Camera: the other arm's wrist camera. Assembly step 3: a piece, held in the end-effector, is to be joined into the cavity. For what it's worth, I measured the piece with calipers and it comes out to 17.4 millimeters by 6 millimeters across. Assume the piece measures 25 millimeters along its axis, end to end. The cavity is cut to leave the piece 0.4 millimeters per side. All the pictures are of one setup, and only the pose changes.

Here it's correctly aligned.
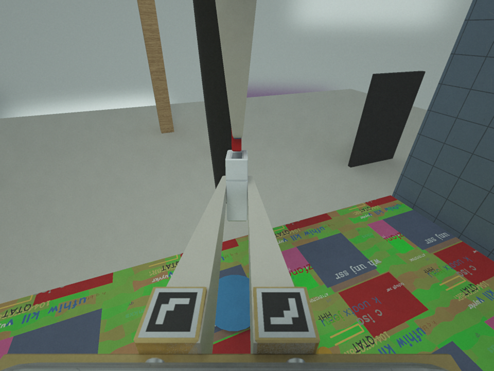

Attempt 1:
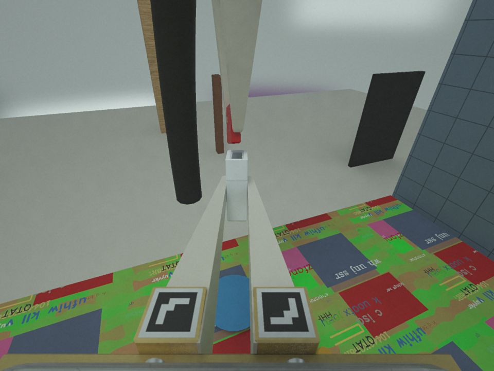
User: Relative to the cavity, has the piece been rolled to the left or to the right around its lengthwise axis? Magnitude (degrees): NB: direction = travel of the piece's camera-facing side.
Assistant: right, 12.9°

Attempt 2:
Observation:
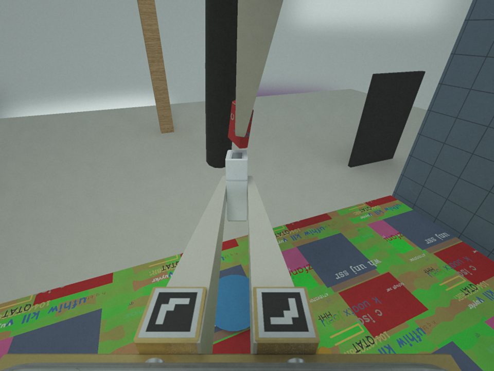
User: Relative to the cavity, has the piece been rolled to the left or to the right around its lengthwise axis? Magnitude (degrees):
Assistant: right, 27.1°

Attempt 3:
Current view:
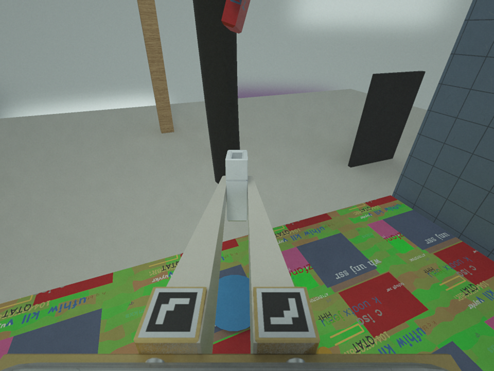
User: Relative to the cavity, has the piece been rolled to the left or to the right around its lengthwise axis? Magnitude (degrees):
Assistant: left, 7.5°

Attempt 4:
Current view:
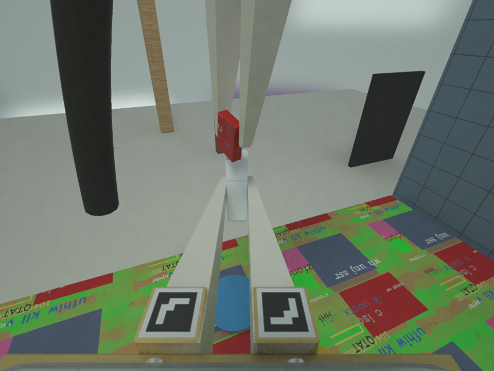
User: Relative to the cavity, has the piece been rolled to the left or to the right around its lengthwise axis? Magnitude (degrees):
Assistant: right, 35.5°

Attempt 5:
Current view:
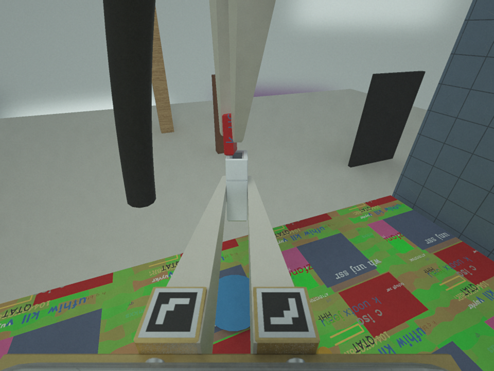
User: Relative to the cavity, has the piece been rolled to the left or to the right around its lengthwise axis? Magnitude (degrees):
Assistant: left, 5.6°

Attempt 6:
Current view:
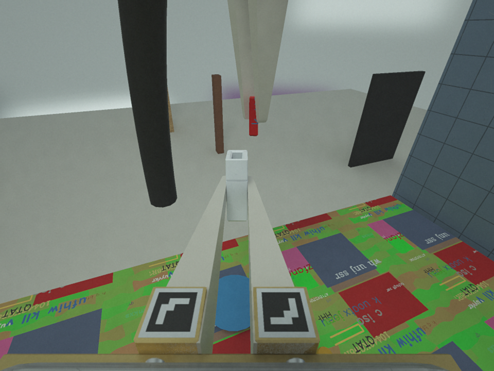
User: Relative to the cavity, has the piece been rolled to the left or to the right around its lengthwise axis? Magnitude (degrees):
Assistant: left, 1.0°

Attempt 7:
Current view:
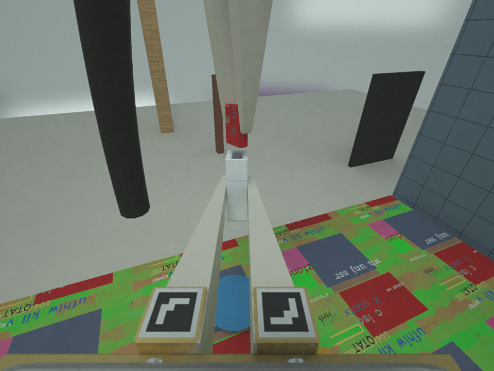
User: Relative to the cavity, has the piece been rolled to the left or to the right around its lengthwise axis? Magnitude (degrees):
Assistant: right, 31.0°
